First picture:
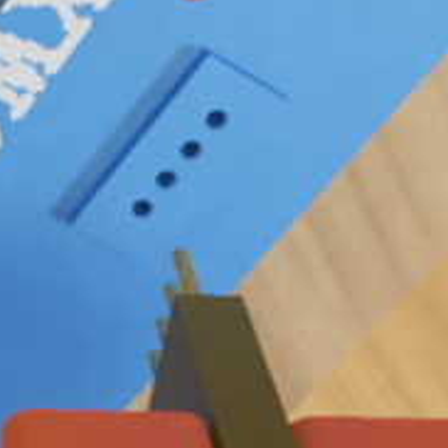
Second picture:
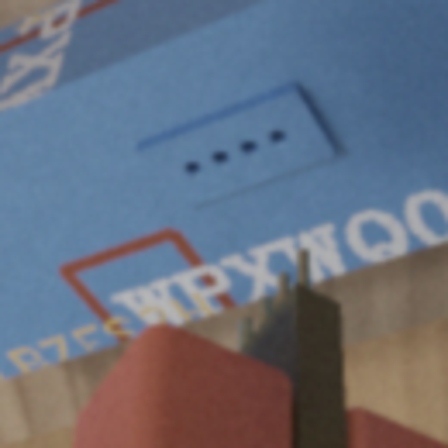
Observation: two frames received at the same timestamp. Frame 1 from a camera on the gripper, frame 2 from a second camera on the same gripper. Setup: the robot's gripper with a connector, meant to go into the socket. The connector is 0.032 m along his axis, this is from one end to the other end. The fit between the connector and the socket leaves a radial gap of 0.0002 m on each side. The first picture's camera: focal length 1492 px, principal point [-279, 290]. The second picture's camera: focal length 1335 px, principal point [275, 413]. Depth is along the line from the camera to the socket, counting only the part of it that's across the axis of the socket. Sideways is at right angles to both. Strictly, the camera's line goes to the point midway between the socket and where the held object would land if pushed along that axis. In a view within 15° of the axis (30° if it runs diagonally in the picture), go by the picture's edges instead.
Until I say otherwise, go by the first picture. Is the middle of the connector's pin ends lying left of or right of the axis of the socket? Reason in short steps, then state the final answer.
Leading end at [168, 306], socket at [178, 165]
Gap along the axis ≈ 13.8 mm
Pushed straight in, it lands at [115, 192]
Its miss has a component of 68.4 px left
Scale that way ≈ 15.72 px/mm
Offset = 68.4 / 15.72 = 4.4 mm
Final answer: left
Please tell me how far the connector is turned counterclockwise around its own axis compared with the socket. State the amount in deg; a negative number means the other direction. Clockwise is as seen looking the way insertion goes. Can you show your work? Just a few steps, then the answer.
Across its leading end, its midline runs from [159, 306] to [176, 306]
Matched to the socket, that would run from [161, 302] to [174, 309]
So it's rolled about 30° counterclockwise
Final answer: 30
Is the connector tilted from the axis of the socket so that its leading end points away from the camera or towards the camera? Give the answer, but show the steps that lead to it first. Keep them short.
Leading end at [168, 306]
10 mm back along its center line: [204, 424]
If it were straight, that would be at [215, 409]
The difference has a component of 10.6 px away from the camera
At about 14.53 px/mm, that's 10.6 / 14.53 = 0.7 mm
Its back end leans asin(0.7 / 10) = 4° that way, so its leading end points towards the camera
Final answer: towards
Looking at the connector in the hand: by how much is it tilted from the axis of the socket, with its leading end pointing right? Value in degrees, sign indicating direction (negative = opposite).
5
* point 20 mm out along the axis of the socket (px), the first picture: [273, 337]
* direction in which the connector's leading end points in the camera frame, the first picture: [0.04, -0.63, 0.78]
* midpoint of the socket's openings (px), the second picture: [235, 153]
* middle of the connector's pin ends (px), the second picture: [274, 287]
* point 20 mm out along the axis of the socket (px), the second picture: [202, 344]
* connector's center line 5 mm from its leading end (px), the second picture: [274, 336]
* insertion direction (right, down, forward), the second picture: [0.09, -0.77, 0.63]
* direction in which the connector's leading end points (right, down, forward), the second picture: [0.00, -0.73, 0.68]
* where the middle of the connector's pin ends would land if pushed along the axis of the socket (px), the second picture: [290, 160]
